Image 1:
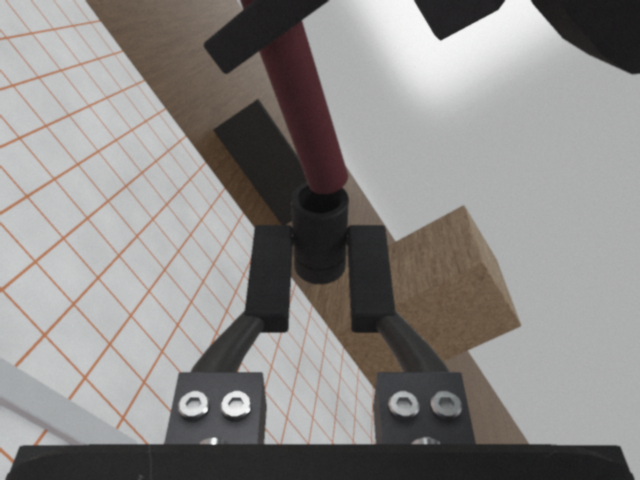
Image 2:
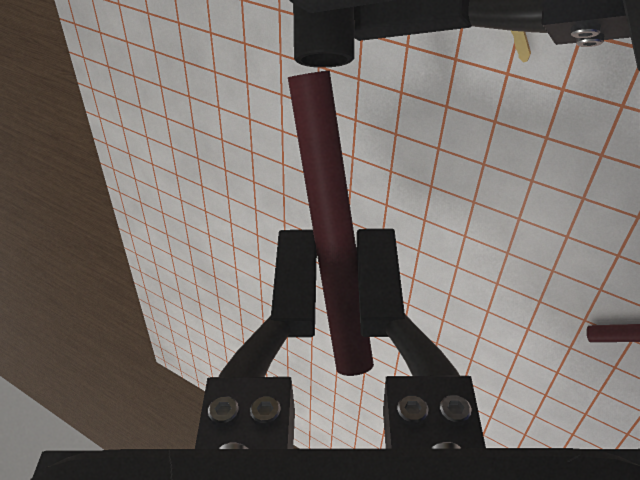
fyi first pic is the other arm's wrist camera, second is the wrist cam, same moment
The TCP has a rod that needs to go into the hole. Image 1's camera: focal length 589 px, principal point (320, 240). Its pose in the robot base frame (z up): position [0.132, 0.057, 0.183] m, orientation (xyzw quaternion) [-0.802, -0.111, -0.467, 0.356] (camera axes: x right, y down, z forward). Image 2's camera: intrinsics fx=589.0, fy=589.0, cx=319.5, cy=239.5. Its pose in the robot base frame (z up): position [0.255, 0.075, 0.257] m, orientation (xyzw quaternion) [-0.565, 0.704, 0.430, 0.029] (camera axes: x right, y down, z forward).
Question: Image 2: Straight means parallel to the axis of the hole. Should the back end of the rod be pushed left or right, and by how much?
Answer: Left, 8°

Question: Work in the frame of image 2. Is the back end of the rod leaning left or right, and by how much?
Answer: Right, 8°
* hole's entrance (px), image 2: (324, 60)

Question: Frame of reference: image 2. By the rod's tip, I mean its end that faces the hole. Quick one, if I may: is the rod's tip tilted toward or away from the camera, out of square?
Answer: Toward

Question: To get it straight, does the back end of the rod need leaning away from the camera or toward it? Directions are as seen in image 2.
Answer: Toward the camera

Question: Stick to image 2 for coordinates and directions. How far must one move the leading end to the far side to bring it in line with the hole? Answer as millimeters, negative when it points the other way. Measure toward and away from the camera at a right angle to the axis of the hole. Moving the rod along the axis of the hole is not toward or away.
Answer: 0.2
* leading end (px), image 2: (308, 74)
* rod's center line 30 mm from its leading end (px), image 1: (294, 79)
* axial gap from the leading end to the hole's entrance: 3.3 mm
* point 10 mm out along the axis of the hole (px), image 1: (320, 167)
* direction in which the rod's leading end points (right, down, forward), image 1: [0.25, 0.65, 0.72]
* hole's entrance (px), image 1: (320, 197)
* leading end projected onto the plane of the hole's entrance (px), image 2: (308, 60)
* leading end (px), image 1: (328, 179)
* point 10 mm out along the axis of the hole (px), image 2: (324, 101)
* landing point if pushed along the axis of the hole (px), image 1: (328, 189)
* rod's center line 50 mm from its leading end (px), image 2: (339, 269)

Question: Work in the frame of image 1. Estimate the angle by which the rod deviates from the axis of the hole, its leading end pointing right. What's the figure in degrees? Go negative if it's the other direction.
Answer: 15

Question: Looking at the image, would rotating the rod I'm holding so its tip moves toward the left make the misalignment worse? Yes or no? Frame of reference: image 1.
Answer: No
